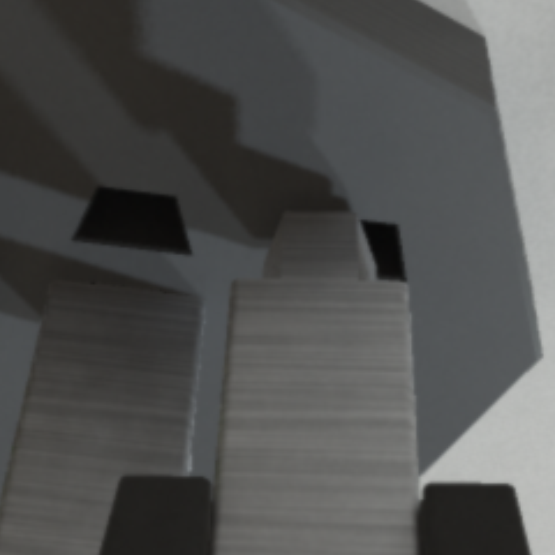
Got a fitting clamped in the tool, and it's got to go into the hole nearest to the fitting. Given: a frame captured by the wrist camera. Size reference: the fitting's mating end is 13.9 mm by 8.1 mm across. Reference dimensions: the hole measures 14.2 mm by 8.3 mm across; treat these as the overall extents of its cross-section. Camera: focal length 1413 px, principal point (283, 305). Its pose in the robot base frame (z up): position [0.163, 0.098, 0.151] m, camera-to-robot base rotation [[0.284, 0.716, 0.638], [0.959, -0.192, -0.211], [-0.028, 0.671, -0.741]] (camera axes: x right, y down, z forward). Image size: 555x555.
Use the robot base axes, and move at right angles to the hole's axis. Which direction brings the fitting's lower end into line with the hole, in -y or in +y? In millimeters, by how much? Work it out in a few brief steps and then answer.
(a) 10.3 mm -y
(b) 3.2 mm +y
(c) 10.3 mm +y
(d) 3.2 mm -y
Move right ≈ 4.1 mm, along [0.26, 0.97, 0.00]
Move away from the camera ≈ 3.1 mm, along [0.97, -0.26, 0.00]
y: 4.1 × 0.97 + 3.1 × -0.26 = 3.2 mm
So: b
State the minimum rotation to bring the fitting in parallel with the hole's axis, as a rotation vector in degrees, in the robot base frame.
[0, 0, 0]
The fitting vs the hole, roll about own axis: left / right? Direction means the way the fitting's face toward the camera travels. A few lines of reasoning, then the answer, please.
Across its tip, its midline runs from (267, 235) to (372, 237)
Matched to the hole, that would run from (267, 229) to (372, 242)
So it's rolled about 8° left
So: left
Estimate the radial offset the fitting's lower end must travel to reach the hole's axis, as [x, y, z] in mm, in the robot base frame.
[4.1, 3.2, 0.0]
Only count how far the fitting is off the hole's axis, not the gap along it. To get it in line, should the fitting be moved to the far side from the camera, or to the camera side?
To the far side from the camera, 3.1 mm.
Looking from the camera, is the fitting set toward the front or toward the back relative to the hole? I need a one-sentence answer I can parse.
It is set toward the front.
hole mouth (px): (353, 247)
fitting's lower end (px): (320, 236)
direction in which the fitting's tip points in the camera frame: [0.03, -0.67, 0.74]
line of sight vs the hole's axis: 40 degrees
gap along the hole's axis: 1.6 mm
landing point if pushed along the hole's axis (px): (320, 228)
